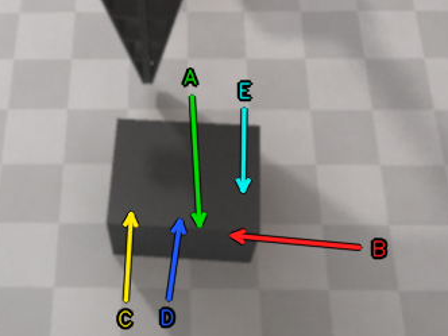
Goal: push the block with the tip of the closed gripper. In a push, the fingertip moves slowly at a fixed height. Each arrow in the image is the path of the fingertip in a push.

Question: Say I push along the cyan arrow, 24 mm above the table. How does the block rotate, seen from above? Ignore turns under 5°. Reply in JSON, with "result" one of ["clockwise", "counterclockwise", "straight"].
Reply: {"result": "clockwise"}
